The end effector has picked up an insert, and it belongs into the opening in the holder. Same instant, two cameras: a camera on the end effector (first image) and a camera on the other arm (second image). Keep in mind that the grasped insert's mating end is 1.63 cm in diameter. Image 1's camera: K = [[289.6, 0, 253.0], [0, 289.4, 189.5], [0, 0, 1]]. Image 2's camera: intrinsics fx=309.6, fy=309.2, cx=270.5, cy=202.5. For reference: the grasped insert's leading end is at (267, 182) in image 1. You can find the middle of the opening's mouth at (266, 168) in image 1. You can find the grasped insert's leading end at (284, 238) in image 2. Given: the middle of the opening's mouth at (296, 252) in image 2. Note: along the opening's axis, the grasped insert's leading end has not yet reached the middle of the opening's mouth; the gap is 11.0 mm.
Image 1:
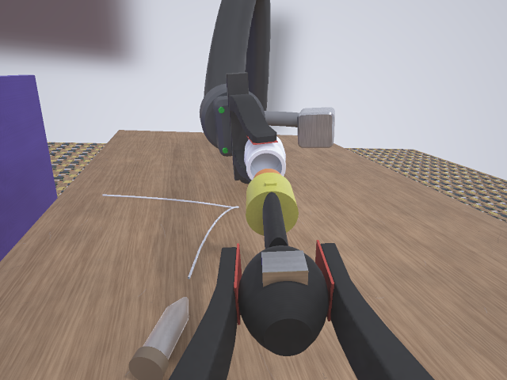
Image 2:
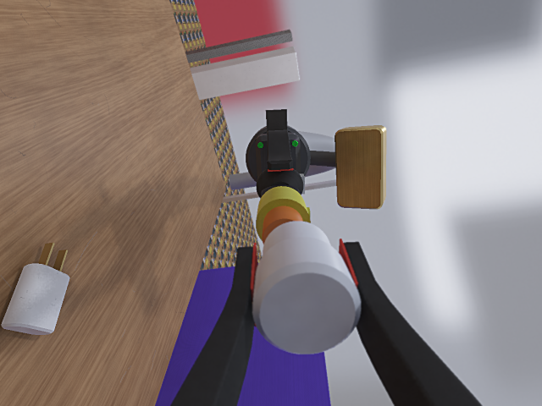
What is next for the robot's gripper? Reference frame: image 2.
Shift the insert 3.5 mm right and 0.6 mm to the far side. Then slide it straight in.
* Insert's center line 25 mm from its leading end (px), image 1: (270, 204)
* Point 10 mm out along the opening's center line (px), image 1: (267, 175)
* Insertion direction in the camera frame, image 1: [-0.01, -0.44, 0.90]
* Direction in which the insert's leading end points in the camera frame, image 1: [-0.01, -0.43, 0.90]
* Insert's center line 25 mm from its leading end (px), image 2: (282, 215)
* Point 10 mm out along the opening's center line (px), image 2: (294, 240)
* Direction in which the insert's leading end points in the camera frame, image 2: [-0.01, 0.29, -0.96]
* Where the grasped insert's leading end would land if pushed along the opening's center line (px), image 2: (285, 252)
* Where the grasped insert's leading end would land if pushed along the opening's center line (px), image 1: (266, 174)
